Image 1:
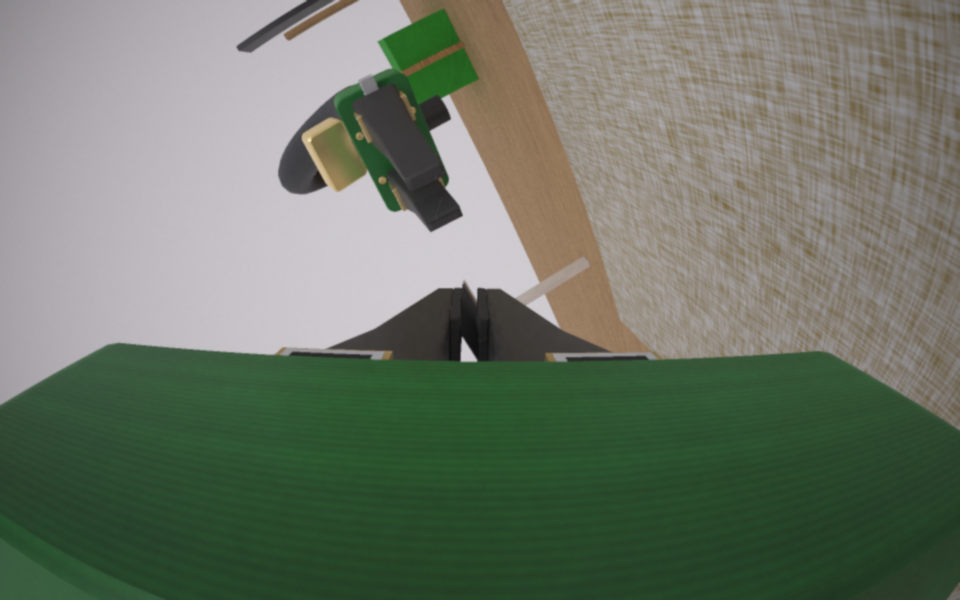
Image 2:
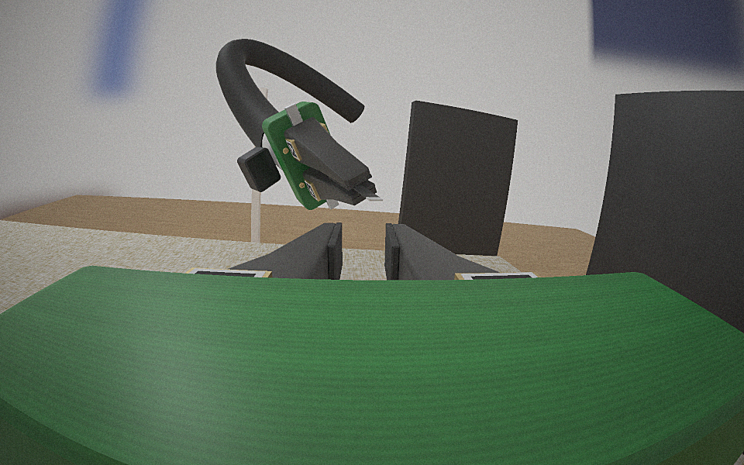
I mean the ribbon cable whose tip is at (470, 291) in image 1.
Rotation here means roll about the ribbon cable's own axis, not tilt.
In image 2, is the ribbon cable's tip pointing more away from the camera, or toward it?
toward
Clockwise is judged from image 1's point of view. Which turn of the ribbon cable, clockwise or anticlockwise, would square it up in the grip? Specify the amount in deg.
clockwise, 31°
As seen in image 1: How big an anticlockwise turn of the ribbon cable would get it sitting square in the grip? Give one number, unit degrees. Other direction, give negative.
-31
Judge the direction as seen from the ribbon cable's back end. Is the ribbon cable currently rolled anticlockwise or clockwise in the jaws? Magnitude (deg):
anticlockwise, 31°
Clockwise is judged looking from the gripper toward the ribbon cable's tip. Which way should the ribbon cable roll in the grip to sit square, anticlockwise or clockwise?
clockwise
